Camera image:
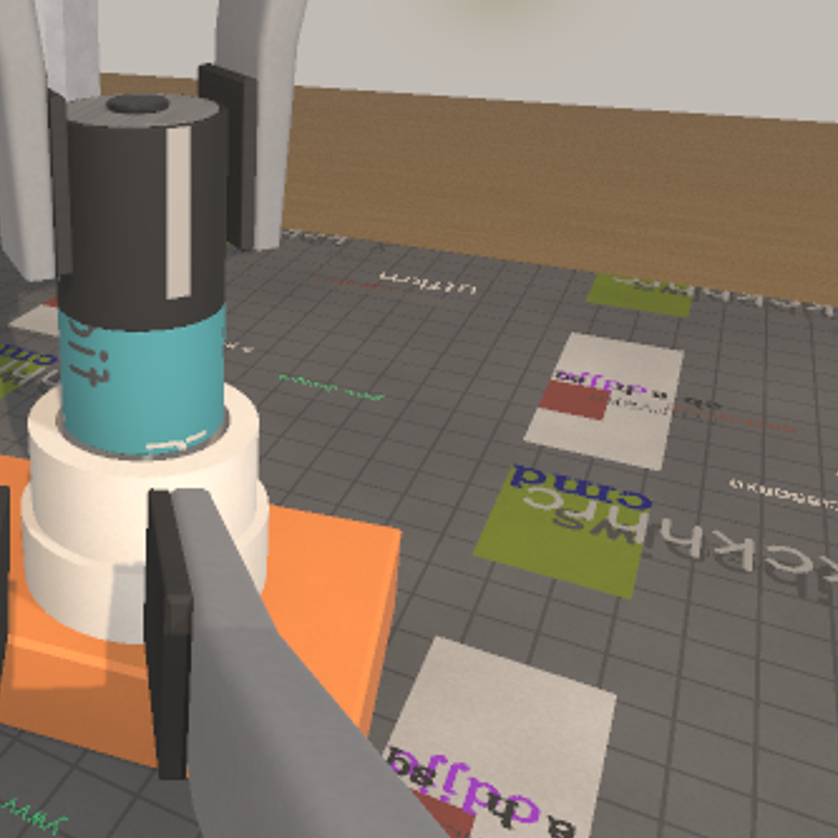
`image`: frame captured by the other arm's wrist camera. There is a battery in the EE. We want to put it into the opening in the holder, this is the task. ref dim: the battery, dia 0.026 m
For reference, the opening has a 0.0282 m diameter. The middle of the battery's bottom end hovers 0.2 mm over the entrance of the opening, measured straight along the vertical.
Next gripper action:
It's lined up and straight, so guide it straight in.
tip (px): [142, 415]
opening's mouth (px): [142, 416]
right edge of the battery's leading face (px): [223, 415]
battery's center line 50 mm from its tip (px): [137, 108]
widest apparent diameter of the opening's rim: 174 px
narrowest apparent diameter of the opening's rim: 83 px
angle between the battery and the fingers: 0°
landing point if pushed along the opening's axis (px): [142, 416]
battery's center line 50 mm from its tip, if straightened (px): [137, 108]
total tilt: 0°
